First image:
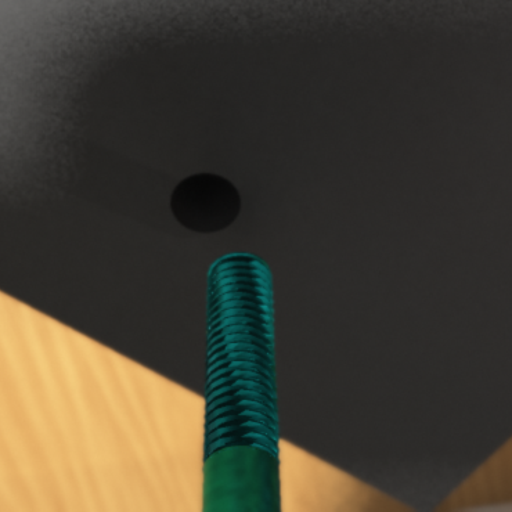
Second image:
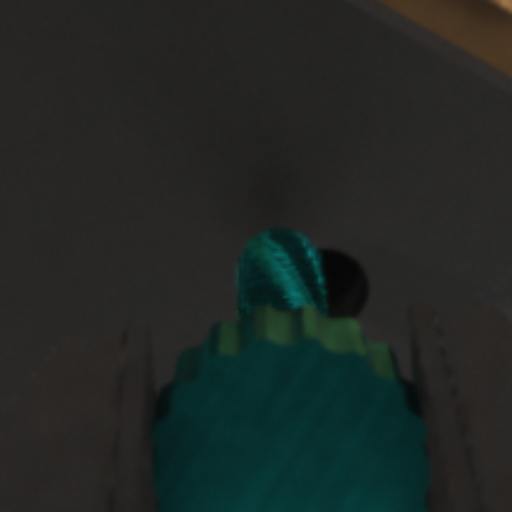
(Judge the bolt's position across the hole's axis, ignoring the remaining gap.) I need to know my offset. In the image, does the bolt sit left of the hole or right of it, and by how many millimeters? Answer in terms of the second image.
Left of it, 3.1 mm

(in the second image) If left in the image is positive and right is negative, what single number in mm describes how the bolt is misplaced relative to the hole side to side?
+3.1 mm

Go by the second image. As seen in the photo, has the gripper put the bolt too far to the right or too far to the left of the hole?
It has put it too far to the left.

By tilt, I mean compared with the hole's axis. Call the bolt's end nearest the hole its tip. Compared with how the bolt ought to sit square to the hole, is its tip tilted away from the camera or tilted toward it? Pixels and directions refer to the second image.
Away from the camera

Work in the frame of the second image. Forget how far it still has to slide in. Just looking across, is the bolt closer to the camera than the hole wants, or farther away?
closer
